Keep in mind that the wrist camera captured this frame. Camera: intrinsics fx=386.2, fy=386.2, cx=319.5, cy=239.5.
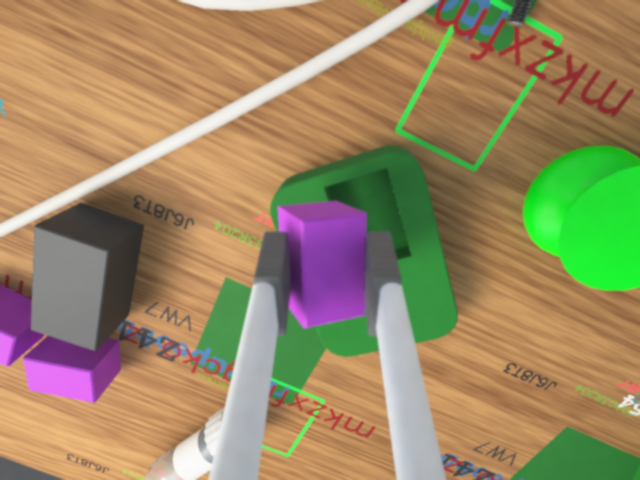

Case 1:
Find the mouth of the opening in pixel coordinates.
(368, 222)
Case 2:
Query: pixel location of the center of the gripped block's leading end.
(308, 249)
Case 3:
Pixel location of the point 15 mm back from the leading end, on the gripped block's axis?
(323, 261)
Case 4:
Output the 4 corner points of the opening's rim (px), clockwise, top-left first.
(323, 187), (387, 167), (411, 256), (352, 271)
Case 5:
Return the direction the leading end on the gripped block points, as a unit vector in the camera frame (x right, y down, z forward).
[-0.37, -0.25, 0.90]
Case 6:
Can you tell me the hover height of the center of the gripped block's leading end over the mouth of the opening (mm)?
18
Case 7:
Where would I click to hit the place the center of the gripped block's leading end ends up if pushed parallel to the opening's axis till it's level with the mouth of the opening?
(313, 231)
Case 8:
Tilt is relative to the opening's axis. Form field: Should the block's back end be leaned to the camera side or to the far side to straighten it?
The back end should be leaned 11° to the far side.
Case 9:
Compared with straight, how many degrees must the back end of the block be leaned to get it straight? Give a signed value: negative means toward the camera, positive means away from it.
+11°
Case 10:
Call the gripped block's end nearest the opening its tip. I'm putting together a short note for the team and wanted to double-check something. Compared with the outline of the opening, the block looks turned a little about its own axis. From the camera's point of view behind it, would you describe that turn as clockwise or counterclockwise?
Clockwise
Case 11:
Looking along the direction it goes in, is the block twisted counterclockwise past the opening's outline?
No.
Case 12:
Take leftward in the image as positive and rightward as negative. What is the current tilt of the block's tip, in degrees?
26°
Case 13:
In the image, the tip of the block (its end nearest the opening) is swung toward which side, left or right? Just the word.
left
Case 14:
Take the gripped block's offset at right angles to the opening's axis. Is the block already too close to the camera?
No
